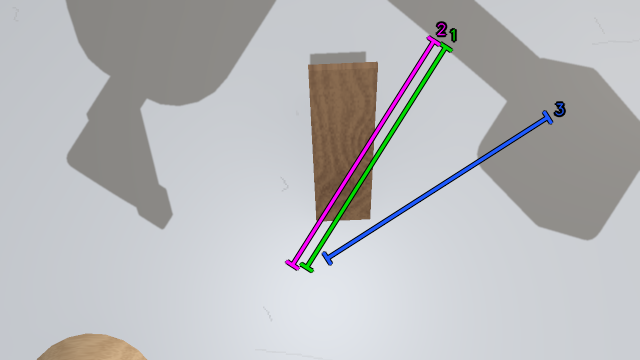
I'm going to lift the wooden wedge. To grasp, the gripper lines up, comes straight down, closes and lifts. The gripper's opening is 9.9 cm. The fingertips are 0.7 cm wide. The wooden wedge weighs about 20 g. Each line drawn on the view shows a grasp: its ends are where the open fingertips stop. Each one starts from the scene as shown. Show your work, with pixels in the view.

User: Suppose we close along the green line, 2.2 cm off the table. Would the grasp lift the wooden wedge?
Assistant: Open fingertips: [306, 267] and [445, 47]
Way in: clear.
The fingers overlap it by 0.6 cm from their tips.
They meet a corner or a slope.
That's too steep for friction to hold.
Answer: No.

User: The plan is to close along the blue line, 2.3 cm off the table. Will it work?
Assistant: Open fingertips: [327, 258] and [547, 117]
Way in: clear.
Between the pads: nothing. They close 1.8 cm to the side of it.
Answer: No.
